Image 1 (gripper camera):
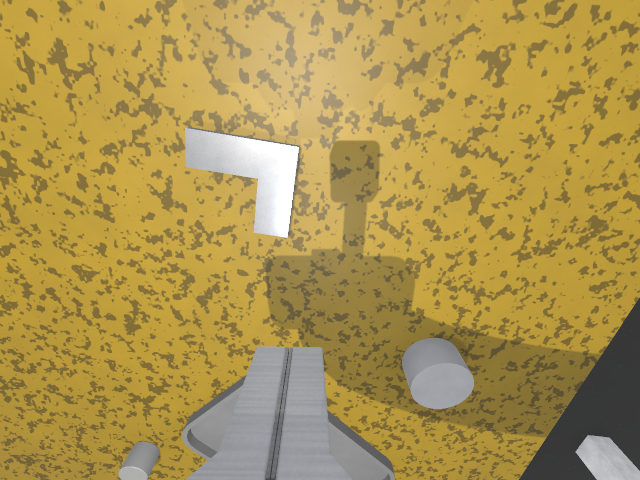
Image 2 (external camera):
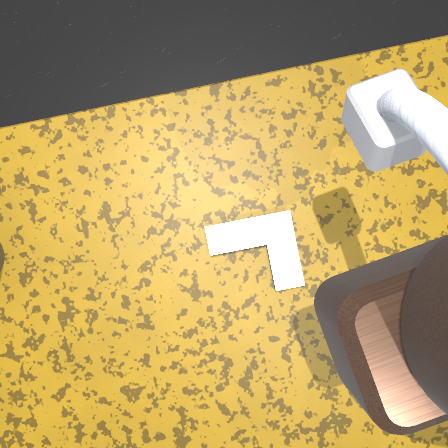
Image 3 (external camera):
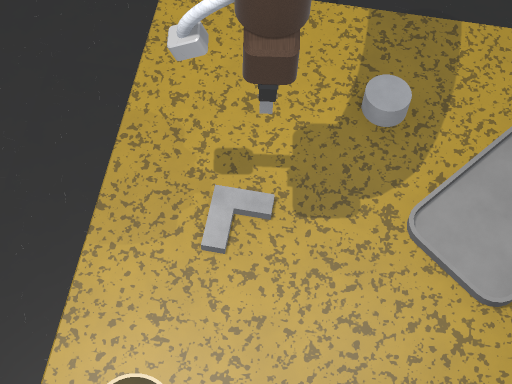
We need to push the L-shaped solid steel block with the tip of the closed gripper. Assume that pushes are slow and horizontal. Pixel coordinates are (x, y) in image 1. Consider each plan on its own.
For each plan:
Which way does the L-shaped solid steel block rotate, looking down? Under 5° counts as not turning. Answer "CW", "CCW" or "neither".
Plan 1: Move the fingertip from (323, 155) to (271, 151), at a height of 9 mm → CCW
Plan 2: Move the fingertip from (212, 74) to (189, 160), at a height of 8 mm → CCW
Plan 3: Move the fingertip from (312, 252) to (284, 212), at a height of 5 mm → CW
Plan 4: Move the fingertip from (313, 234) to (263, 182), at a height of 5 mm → CW
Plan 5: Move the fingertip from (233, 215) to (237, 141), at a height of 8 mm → CW
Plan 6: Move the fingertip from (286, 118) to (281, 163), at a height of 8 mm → CW
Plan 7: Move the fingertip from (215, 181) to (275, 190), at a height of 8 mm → CCW
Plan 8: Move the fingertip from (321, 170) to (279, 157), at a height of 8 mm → CCW
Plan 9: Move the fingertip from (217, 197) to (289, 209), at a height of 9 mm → CCW
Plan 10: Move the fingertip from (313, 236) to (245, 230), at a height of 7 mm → CW
